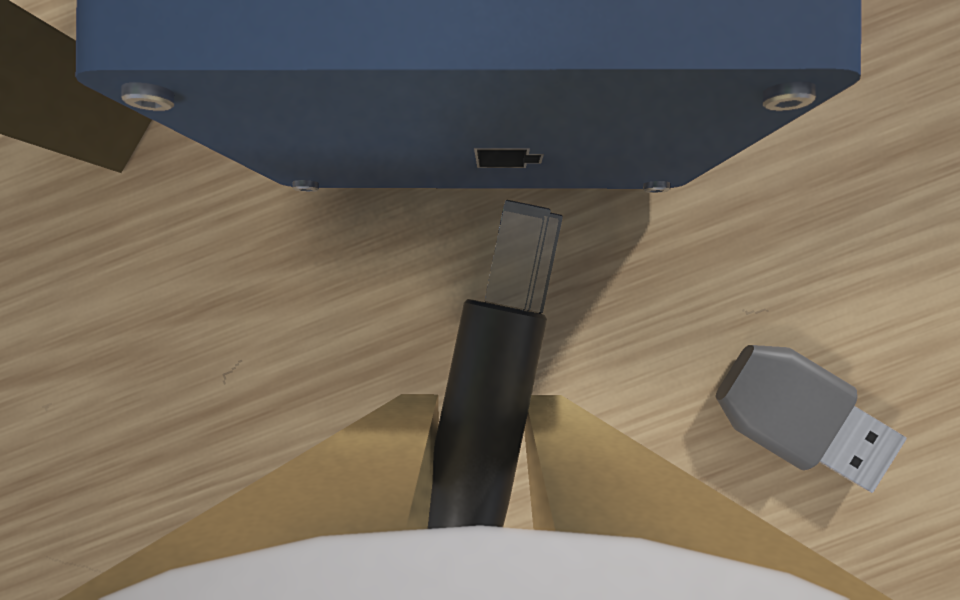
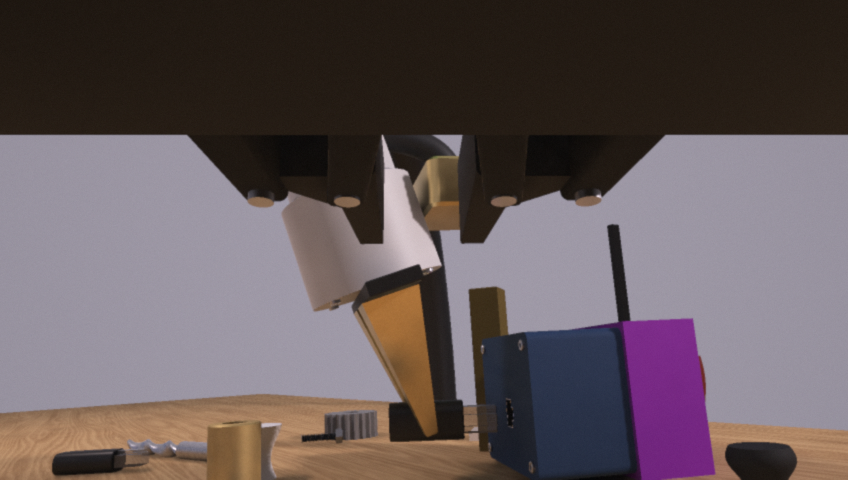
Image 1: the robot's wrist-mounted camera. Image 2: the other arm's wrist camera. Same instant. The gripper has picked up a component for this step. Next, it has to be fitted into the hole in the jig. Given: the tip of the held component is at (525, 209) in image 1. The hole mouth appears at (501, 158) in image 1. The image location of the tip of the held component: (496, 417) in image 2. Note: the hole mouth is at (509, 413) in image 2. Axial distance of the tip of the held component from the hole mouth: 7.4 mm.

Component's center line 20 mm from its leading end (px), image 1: (498, 338)
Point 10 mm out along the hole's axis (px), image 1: (501, 225)
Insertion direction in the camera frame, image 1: [0.01, -1.00, 0.00]
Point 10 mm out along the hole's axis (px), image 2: (488, 414)
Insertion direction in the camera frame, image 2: [0.99, -0.02, 0.17]
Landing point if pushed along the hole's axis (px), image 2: (512, 416)
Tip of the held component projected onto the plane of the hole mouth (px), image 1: (525, 160)

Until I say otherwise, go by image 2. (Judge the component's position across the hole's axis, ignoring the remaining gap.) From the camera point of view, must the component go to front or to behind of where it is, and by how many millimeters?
To behind, 3.5 mm

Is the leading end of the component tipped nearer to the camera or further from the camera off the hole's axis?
Nearer

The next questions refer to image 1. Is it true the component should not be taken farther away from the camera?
Yes

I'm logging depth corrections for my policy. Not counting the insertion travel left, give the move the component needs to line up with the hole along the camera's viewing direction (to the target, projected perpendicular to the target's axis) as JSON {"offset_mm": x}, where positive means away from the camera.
{"offset_mm": -1.5}
